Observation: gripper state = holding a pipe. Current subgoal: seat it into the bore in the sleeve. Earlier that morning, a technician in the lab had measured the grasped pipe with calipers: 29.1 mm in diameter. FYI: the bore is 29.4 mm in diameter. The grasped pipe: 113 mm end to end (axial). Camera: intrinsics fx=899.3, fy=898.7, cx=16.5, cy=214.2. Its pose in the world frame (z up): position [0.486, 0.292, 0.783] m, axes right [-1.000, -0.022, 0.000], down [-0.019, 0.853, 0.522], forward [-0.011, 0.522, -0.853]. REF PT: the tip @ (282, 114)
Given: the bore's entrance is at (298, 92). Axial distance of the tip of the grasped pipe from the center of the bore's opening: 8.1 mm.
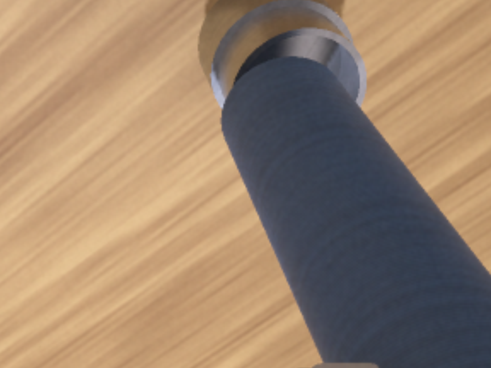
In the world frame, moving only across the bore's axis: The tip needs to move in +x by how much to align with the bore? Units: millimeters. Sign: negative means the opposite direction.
-5.5
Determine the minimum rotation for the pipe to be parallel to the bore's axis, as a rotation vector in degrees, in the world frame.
[0, 0, 0]
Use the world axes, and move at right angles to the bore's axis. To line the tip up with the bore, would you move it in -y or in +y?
-y
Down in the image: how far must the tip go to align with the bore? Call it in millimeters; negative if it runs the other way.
-2.1
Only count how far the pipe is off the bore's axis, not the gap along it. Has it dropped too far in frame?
Yes
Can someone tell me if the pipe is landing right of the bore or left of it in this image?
It's landing left of it.
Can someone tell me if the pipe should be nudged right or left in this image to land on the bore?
It should be nudged right.
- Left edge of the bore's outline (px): (238, 92)
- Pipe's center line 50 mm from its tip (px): (348, 225)
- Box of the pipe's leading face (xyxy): [221, 56, 344, 168]
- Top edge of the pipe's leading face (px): (292, 56)
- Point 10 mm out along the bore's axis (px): (309, 109)
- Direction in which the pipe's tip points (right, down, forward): [0.00, -0.52, 0.86]
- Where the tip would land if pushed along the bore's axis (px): (274, 100)
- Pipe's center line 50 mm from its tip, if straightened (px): (348, 226)
